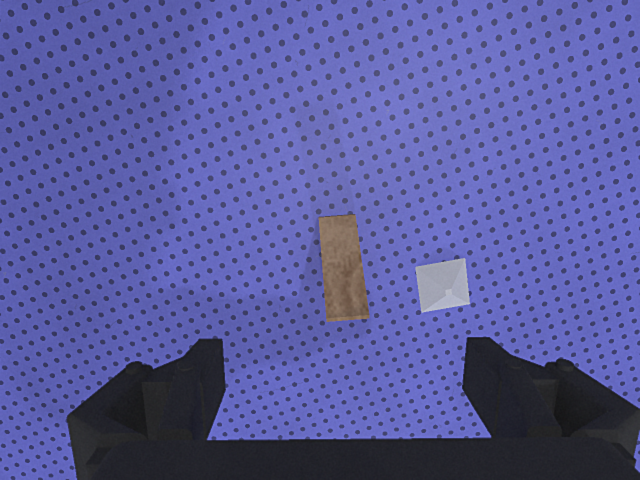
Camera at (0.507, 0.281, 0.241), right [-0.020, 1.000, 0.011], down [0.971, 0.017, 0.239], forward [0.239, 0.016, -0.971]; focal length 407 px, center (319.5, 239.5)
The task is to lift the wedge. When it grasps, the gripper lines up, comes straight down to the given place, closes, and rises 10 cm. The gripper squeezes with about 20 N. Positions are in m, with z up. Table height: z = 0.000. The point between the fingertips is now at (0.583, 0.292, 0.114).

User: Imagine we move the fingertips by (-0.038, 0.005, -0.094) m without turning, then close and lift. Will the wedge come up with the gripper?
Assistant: No

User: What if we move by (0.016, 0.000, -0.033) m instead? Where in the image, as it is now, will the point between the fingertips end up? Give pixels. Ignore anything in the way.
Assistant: (338, 357)

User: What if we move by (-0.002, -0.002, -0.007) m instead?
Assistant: (337, 350)
